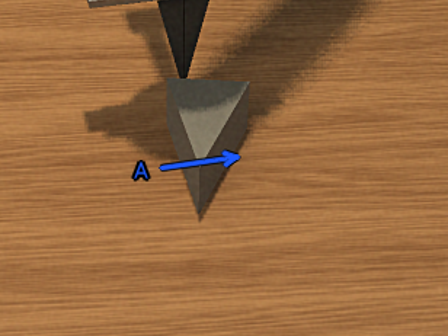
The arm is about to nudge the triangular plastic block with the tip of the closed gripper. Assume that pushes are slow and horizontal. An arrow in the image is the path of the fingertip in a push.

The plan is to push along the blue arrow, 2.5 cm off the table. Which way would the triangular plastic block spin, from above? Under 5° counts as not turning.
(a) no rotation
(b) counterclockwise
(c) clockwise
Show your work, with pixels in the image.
The push goes from (162, 167) to (236, 157).
In the image, it goes mostly right.
The center of mass is at (204, 130). Projected to the push's height, it's at (205, 122).
The push's line passes below the center of mass.
Pushing right, below the center of mass, turns it counterclockwise.
Answer: b
